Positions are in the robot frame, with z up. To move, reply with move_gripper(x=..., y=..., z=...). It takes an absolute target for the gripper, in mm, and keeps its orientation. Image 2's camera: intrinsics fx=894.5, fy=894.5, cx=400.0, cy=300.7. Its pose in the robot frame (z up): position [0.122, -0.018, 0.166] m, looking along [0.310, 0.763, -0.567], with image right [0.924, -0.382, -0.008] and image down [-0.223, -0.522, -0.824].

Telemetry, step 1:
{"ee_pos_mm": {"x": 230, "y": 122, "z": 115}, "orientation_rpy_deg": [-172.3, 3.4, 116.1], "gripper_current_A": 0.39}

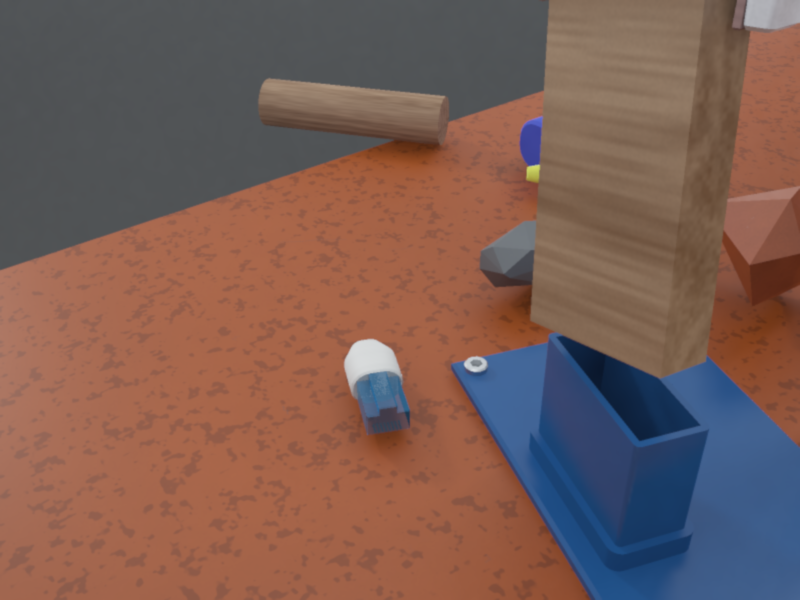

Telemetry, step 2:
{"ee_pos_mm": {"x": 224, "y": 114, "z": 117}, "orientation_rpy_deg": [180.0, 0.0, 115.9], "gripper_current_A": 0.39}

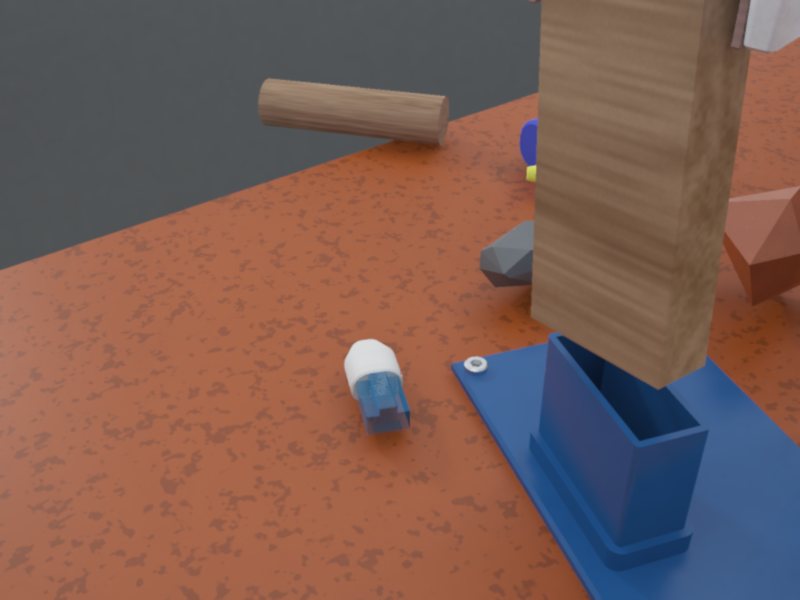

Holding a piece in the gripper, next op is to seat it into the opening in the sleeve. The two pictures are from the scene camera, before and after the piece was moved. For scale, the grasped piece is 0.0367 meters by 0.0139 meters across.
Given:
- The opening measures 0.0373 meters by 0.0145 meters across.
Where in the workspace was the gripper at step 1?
{"x": 230, "y": 122, "z": 115}

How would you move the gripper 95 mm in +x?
move_gripper(x=319, y=114, z=117)
